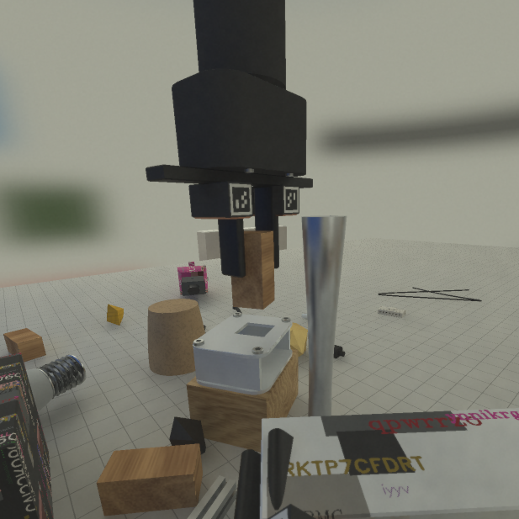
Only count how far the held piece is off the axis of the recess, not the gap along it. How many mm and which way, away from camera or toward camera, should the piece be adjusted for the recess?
7 mm away from the camera.

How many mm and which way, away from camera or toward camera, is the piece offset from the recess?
7 mm toward the camera.
